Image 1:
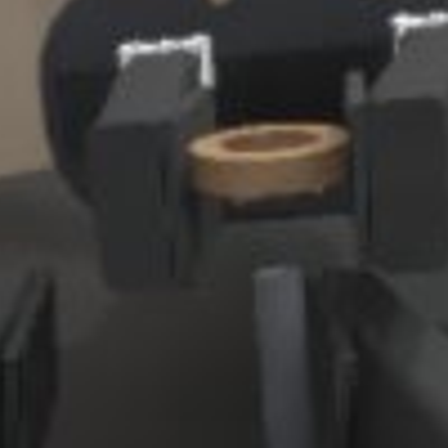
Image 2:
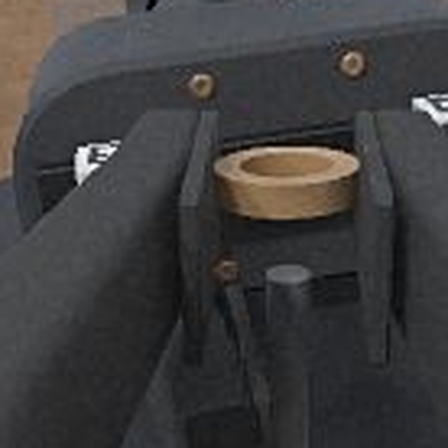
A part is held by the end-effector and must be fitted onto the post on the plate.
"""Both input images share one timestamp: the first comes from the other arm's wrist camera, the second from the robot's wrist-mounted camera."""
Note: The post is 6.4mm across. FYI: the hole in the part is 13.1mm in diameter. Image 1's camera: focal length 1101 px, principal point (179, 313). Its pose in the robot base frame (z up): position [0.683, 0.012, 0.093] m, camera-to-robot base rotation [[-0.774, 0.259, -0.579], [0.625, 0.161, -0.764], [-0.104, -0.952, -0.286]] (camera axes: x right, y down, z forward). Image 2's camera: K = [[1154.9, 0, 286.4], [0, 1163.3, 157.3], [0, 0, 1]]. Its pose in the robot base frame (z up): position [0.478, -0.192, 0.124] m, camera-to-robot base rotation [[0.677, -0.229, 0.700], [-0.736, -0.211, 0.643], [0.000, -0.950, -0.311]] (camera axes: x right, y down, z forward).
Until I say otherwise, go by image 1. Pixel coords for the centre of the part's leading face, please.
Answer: (271, 178)
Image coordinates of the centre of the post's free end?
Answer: (277, 273)
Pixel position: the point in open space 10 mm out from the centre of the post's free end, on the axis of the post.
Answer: (271, 197)
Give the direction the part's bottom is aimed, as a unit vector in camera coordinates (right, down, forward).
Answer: [0.09, 0.93, 0.34]
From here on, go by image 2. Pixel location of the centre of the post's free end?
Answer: (287, 273)
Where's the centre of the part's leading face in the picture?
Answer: (287, 198)
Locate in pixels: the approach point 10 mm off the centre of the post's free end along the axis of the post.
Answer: (287, 207)
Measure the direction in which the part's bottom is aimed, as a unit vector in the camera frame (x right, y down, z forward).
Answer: [0.02, 0.97, 0.25]
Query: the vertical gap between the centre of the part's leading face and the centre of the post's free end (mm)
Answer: 12.1
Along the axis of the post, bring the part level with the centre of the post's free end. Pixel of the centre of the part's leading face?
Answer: (287, 279)
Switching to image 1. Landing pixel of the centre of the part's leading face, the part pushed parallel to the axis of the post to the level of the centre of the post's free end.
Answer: (278, 269)
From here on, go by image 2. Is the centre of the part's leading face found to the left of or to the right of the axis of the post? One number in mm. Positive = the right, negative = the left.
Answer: 0.0
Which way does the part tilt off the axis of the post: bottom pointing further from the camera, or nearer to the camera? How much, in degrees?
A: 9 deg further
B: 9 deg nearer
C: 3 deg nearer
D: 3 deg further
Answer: C
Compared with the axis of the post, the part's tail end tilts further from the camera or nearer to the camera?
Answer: Further
